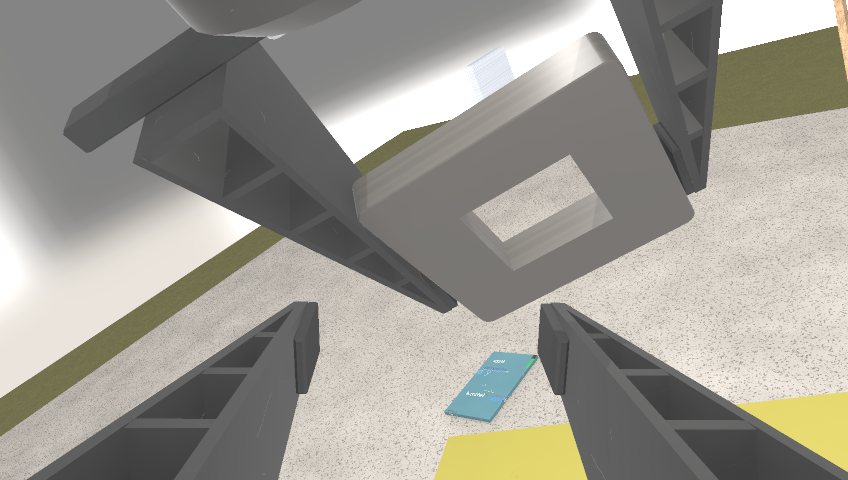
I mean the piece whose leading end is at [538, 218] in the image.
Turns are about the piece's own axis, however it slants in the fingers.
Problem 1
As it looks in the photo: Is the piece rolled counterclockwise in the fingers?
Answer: yes
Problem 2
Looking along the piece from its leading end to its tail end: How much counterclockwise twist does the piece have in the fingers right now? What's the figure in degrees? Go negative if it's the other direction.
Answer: 4.4
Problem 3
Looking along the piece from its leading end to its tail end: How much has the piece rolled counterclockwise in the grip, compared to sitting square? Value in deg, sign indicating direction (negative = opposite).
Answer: 4.4
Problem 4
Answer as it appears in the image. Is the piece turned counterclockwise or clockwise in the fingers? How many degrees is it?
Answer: counterclockwise, 4.4 deg
